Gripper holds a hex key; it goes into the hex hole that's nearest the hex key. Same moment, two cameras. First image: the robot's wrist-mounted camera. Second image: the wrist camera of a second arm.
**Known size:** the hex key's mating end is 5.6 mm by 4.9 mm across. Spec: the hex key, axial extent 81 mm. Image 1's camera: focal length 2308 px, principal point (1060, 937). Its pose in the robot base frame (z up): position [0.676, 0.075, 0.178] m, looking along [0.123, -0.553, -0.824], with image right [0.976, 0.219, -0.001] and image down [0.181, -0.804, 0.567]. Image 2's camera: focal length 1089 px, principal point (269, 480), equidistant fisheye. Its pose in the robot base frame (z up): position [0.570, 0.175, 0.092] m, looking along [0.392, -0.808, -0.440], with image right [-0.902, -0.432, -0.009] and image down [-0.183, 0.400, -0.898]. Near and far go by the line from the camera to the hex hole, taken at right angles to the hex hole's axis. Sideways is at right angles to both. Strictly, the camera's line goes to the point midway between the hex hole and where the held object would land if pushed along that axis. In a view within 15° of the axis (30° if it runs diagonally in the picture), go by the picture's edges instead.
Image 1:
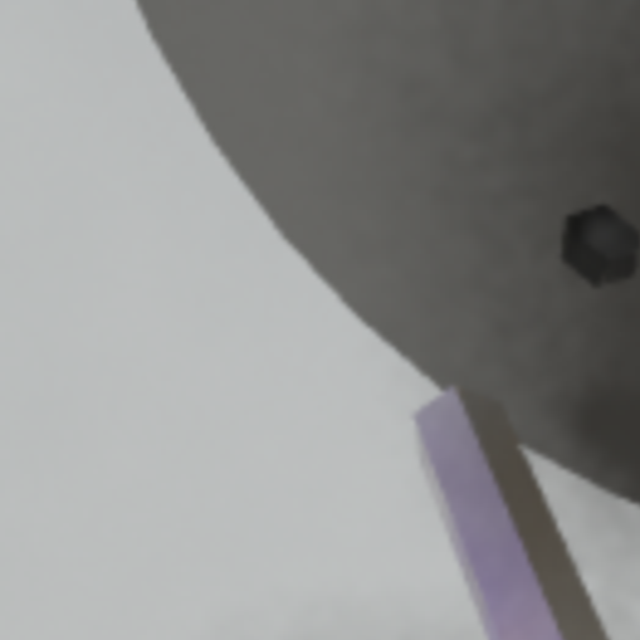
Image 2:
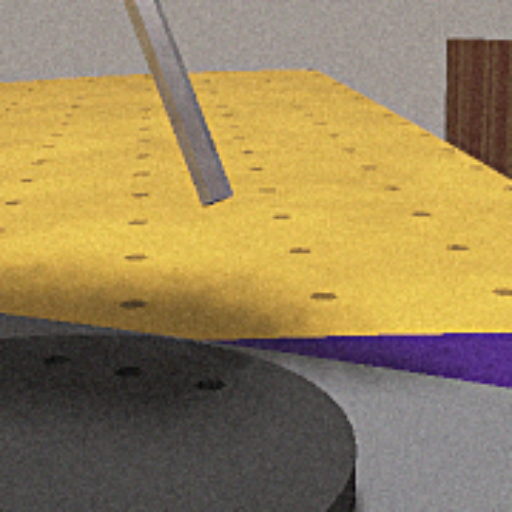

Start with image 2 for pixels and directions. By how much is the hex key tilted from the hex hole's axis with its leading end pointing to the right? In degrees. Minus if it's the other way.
+19
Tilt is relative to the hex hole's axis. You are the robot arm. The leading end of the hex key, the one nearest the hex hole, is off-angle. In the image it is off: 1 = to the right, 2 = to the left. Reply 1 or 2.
1
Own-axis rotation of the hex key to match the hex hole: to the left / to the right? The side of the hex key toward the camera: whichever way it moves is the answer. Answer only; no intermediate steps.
left
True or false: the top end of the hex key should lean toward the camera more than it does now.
True
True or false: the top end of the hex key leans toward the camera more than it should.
False
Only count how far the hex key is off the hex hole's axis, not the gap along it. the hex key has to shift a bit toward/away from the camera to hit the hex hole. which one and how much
away, 0.9 mm
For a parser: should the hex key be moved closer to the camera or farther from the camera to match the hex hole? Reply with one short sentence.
It should be moved farther from the camera.
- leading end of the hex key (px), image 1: (459, 428)
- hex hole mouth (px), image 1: (600, 246)
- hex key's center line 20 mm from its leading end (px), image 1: (535, 611)
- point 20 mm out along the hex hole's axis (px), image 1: (545, 352)
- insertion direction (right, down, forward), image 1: [0.00, -0.57, 0.82]
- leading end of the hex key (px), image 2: (218, 201)
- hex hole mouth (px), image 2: (210, 385)
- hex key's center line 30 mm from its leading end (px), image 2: (154, 34)
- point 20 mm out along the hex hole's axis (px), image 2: (207, 274)
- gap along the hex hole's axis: 32.7 mm
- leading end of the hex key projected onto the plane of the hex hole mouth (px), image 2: (223, 386)
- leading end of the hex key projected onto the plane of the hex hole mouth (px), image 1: (564, 241)
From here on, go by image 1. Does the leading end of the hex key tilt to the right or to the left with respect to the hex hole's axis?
left
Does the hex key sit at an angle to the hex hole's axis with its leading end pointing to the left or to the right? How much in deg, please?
left, 22°
